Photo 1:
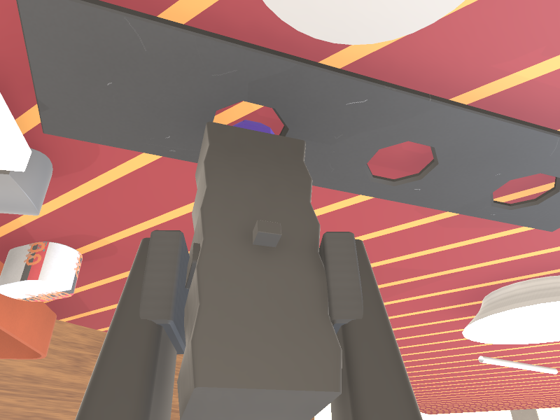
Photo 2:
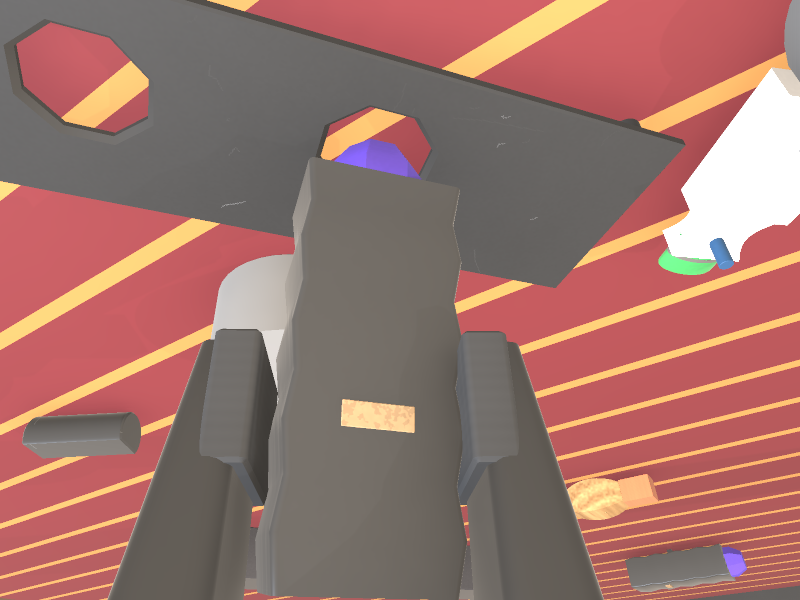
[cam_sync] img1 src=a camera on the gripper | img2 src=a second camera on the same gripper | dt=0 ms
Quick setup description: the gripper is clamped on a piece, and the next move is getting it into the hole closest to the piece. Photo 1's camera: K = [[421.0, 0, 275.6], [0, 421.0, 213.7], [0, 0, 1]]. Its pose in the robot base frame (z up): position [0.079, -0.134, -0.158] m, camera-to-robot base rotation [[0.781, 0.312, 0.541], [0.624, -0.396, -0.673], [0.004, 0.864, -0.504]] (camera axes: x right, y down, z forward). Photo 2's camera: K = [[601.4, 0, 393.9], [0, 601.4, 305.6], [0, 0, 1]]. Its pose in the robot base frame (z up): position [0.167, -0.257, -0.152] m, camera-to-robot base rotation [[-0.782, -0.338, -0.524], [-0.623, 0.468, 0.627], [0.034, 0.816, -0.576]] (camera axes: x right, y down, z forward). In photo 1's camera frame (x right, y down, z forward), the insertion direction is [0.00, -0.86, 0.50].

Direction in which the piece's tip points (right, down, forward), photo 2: [0.03, -0.91, 0.42]

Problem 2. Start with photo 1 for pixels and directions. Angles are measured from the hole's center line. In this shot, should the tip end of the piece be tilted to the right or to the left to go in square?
It should be tilted to the right.

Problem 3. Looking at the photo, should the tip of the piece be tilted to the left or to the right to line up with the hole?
To the right.
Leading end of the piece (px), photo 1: (248, 136)
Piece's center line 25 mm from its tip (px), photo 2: (368, 293)
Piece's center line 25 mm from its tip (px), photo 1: (250, 209)
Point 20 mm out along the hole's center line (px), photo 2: (378, 248)
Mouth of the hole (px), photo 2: (376, 158)

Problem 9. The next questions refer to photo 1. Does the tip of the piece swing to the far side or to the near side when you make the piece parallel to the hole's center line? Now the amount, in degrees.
Near side, 11 deg

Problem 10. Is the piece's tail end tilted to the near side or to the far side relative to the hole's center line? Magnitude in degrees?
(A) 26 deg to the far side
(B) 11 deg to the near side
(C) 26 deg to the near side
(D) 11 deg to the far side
B
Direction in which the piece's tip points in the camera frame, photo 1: [-0.07, -0.75, 0.65]
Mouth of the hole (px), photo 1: (247, 131)
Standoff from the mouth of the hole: 1 mm

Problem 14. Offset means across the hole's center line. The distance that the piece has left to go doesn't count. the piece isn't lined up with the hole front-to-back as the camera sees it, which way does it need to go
forward, toward the camera

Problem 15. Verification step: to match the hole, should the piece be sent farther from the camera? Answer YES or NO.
NO
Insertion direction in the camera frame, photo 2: [-0.03, -0.82, 0.58]
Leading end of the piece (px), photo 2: (374, 159)
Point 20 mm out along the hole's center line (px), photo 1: (244, 197)
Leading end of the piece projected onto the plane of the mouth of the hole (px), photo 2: (374, 155)
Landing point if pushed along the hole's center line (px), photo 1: (248, 132)
